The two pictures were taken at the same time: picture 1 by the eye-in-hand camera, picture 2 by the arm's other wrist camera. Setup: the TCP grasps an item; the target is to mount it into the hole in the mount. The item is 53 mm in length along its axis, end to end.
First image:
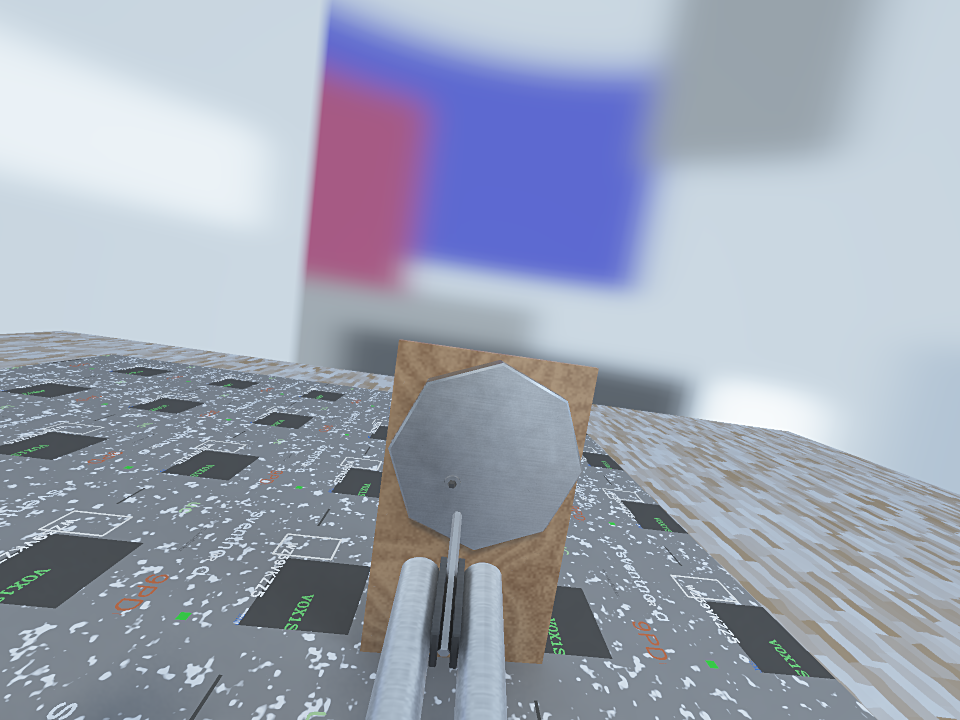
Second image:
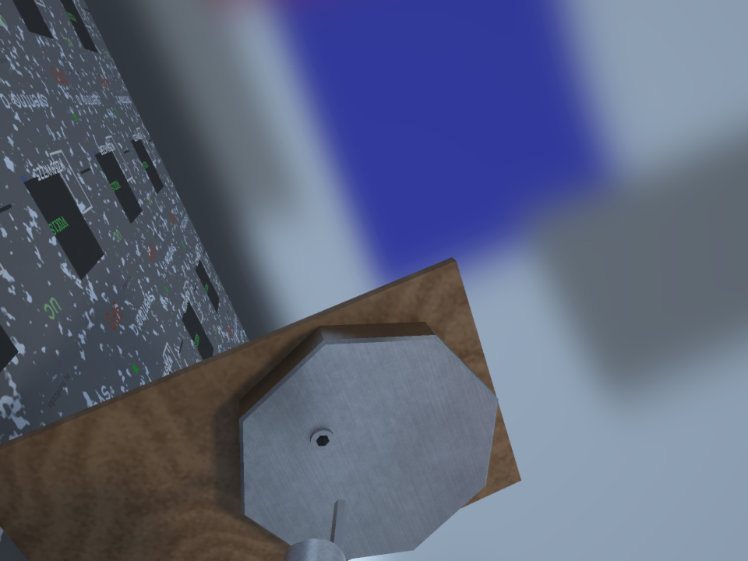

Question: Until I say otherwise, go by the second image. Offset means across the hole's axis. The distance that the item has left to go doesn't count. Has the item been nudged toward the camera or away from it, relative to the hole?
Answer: Away from it

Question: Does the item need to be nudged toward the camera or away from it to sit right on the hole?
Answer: Toward it

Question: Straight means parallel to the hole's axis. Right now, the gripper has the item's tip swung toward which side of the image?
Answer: Right

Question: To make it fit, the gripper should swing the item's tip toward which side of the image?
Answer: Left

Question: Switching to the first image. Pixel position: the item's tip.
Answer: (457, 514)

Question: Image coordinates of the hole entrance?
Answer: (452, 484)

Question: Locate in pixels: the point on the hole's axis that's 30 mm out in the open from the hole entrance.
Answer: (452, 518)

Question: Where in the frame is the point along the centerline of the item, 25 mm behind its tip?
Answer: (452, 567)

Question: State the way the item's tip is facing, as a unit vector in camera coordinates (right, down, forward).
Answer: [0.02, -0.36, 0.93]

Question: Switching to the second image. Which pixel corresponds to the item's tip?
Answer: (341, 503)

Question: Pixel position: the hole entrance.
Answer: (322, 440)

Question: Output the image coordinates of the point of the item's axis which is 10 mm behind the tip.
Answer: (338, 531)

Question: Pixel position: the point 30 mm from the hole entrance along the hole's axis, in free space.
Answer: (338, 504)

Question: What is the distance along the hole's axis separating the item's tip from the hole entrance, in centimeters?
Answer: 2.79 cm

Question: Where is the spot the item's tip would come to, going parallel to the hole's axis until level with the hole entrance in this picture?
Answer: (326, 444)

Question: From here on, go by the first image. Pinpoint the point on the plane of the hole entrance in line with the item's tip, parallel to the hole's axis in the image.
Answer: (456, 483)

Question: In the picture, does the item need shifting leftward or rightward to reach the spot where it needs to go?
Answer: It needs shifting leftward.

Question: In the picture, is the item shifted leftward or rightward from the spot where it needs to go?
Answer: It's shifted rightward.
